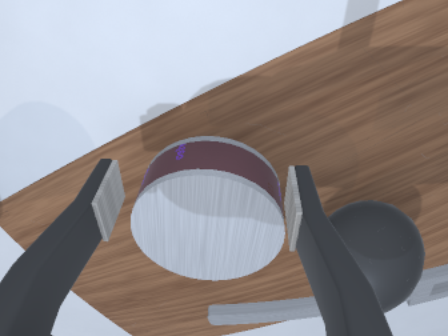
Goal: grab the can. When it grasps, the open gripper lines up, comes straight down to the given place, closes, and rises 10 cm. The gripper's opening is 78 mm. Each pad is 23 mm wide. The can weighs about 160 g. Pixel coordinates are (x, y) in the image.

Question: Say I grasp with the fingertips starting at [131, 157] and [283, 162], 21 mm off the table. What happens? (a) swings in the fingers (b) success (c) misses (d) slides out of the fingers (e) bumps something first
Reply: d
